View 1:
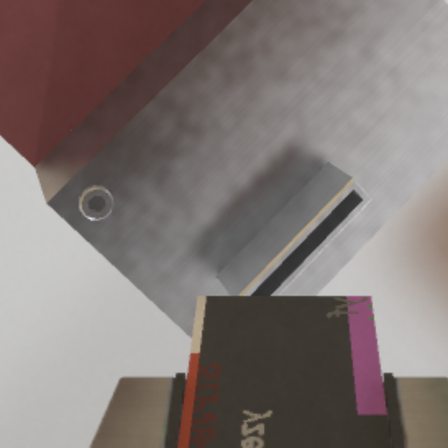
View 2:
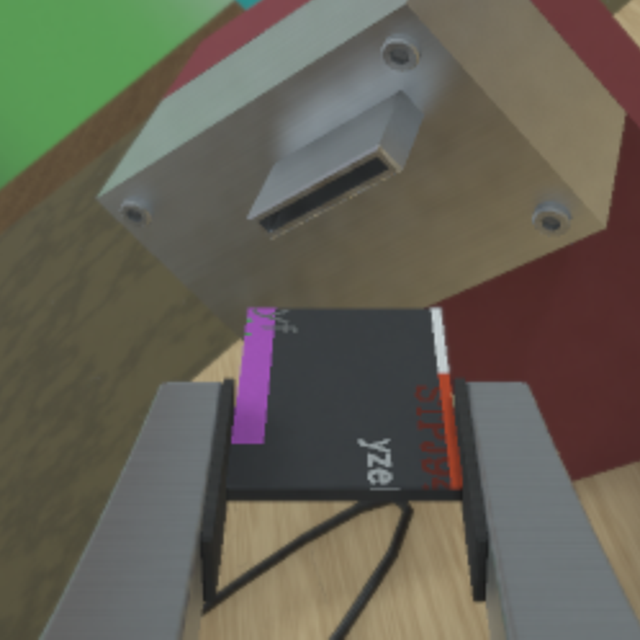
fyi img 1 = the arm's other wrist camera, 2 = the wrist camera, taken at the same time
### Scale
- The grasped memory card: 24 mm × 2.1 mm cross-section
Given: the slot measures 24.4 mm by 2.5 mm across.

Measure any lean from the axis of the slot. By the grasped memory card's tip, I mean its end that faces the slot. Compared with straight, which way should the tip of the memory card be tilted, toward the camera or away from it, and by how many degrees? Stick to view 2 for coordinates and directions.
Toward the camera, 18°
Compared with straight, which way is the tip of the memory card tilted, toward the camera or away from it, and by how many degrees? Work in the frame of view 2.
Away from the camera, 18°
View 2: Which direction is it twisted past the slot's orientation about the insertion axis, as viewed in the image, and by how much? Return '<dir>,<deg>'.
clockwise,41
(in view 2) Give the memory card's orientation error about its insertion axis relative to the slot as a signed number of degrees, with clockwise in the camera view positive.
41°
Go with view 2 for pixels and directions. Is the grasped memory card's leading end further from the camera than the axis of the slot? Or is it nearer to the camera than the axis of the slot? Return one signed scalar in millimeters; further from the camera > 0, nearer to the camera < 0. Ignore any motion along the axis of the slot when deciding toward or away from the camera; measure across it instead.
-3.5
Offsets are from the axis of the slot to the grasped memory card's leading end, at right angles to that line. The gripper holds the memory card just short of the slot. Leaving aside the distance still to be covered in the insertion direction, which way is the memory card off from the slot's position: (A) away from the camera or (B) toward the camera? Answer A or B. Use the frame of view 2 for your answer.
B
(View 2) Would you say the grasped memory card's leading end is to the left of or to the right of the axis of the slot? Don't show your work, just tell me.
right
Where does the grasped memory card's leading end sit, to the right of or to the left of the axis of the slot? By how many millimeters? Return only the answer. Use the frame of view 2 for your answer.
right, 8.9 mm
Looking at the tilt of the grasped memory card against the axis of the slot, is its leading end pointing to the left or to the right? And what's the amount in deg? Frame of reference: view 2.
left, 11°
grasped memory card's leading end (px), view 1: (284, 302)
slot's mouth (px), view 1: (305, 249)
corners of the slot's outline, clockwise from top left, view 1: (353, 189), (363, 199), (256, 310), (245, 300)
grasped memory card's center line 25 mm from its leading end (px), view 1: (284, 419)
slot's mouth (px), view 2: (321, 196)
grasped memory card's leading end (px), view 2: (344, 314)
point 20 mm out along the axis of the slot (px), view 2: (274, 298)
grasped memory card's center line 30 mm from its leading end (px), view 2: (344, 481)
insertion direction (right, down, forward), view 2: [0.28, -0.54, 0.80]
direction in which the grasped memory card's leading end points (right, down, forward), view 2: [0.00, -0.35, 0.94]
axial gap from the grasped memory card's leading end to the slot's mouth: 20.9 mm
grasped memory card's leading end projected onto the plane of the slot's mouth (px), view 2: (386, 205)
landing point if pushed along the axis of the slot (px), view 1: (246, 259)
